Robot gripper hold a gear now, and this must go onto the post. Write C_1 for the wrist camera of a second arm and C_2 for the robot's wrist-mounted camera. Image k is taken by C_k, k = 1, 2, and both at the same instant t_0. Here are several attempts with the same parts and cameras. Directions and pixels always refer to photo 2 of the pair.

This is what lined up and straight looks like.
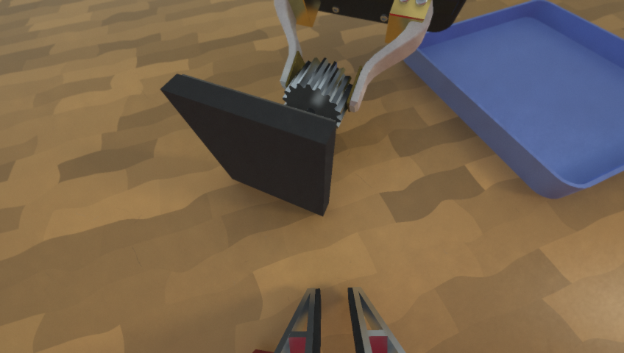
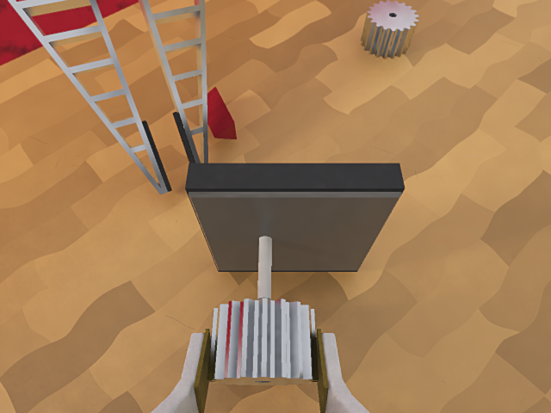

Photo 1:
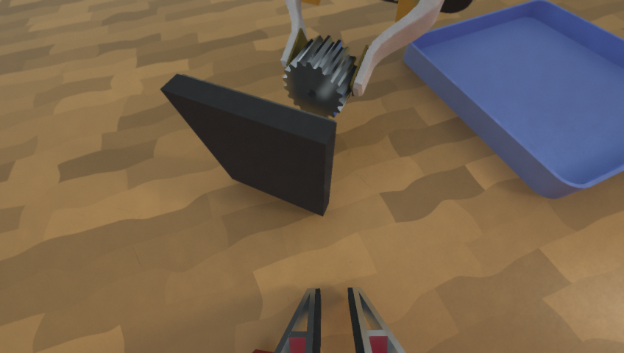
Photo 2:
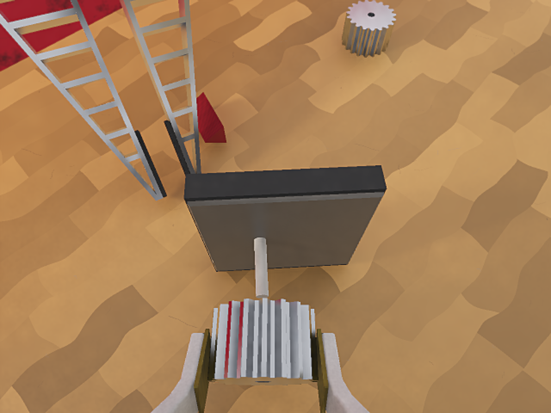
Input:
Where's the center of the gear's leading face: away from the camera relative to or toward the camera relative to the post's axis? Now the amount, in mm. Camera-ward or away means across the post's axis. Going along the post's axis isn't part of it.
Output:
Toward, 9.5 mm

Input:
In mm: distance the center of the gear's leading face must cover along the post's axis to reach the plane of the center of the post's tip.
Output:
8.3 mm

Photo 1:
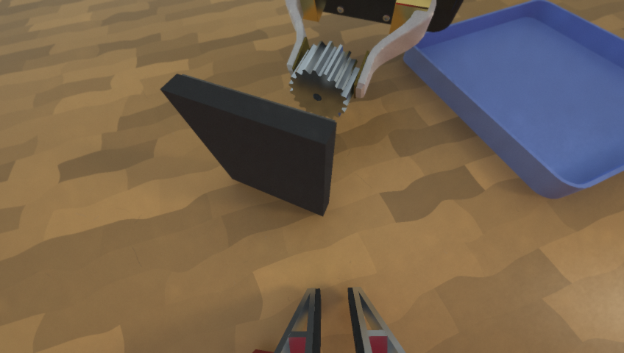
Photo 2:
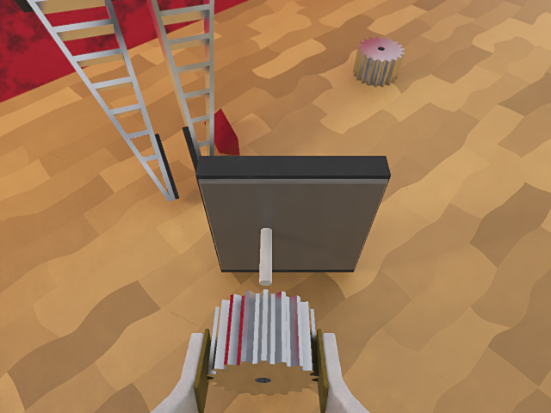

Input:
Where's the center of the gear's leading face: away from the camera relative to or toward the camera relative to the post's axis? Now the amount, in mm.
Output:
Toward, 2.9 mm

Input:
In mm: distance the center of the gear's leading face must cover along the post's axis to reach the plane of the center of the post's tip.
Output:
13.7 mm

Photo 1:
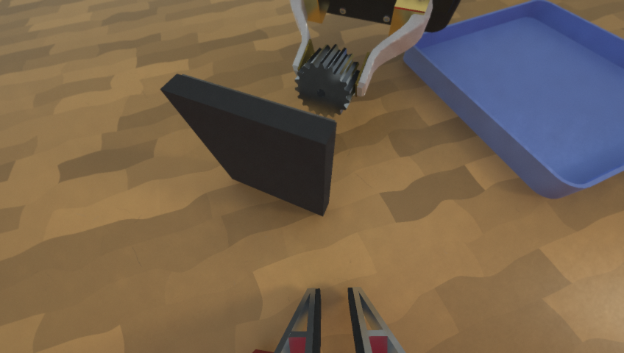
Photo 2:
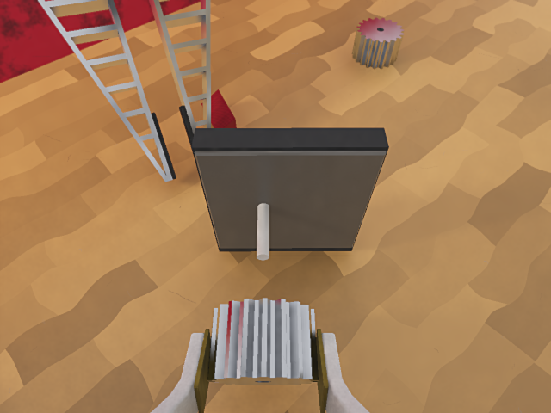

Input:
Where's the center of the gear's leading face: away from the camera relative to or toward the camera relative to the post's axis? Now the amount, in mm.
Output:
Away, 0.9 mm

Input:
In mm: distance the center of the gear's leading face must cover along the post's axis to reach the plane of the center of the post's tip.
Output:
21.7 mm
